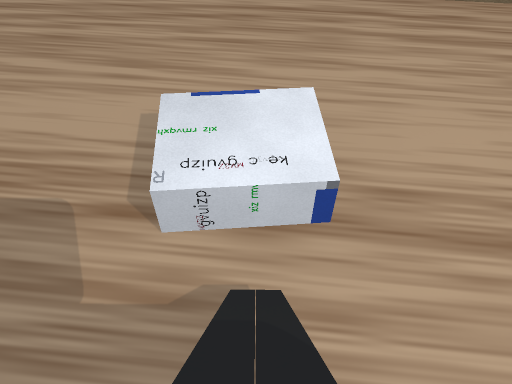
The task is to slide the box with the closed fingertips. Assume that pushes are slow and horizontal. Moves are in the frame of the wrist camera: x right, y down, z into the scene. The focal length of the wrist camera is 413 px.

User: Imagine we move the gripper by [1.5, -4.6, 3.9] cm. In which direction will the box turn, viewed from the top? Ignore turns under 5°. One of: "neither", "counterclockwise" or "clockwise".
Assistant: counterclockwise

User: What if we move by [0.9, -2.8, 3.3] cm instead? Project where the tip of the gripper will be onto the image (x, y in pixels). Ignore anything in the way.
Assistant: [280, 201]

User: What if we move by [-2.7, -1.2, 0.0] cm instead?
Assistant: [163, 257]

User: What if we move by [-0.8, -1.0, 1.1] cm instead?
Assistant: [231, 258]

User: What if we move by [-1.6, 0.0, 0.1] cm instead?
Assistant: [202, 297]

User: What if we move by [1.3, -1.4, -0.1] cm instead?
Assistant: [298, 251]
